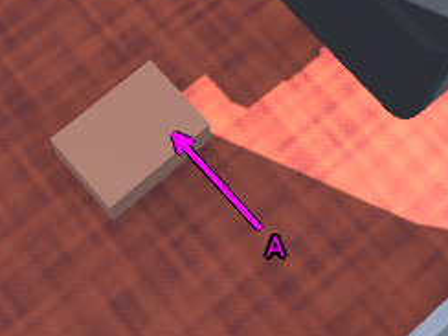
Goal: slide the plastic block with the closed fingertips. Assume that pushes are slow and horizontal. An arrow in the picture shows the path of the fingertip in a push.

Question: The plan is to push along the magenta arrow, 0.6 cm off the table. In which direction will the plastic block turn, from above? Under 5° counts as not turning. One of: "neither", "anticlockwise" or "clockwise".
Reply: anticlockwise
